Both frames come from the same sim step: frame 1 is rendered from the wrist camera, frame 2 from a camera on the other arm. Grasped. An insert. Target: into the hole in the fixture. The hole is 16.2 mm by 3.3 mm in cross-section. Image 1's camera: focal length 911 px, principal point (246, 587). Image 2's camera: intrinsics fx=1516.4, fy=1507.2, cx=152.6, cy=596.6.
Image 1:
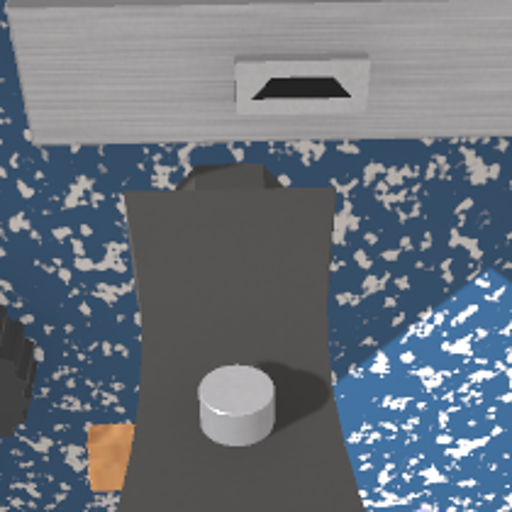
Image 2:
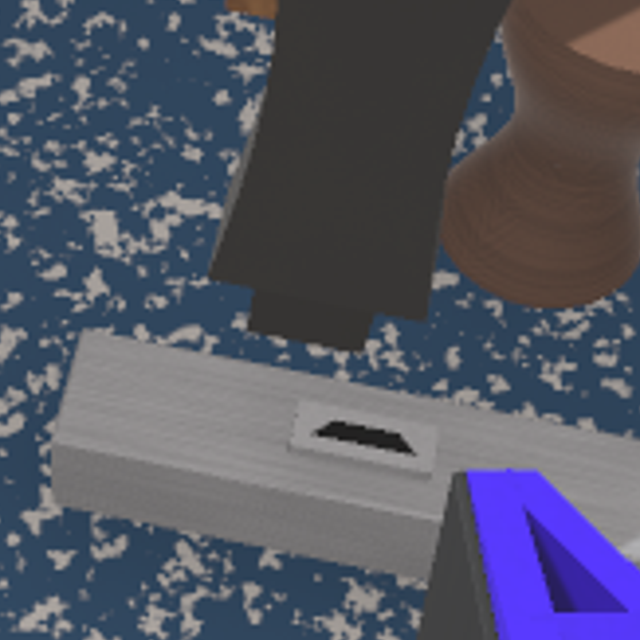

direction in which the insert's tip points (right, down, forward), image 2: [-0.05, 0.42, 0.91]
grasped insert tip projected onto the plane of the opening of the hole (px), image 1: (227, 97)
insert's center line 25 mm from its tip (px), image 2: (335, 212)

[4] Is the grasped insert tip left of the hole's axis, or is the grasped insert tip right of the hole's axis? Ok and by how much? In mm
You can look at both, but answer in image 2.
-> 11.7 mm left
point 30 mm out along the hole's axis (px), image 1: (314, 188)
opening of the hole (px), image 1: (302, 88)
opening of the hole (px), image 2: (365, 435)

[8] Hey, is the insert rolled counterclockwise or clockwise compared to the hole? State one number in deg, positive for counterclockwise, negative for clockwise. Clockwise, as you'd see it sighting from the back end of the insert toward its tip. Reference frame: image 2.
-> 0
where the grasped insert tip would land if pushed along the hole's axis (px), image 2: (284, 426)
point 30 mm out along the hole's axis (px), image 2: (404, 315)
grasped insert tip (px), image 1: (229, 173)
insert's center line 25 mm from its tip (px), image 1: (232, 276)
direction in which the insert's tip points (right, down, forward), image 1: [-0.03, -0.80, 0.60]
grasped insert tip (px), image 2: (305, 334)

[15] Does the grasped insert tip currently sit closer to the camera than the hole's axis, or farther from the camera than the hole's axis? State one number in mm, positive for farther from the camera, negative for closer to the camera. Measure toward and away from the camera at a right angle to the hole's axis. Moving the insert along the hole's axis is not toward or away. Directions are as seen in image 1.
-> +0.2
